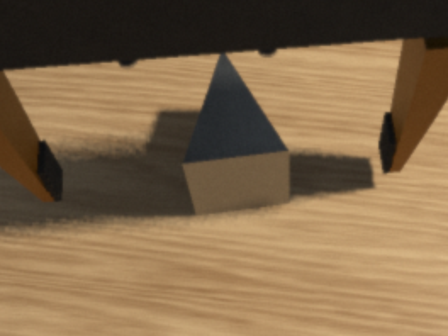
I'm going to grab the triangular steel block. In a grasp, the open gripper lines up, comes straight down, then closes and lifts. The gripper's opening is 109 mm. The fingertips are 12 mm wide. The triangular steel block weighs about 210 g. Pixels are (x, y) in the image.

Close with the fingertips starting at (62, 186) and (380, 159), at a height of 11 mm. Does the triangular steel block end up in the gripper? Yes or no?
Yes
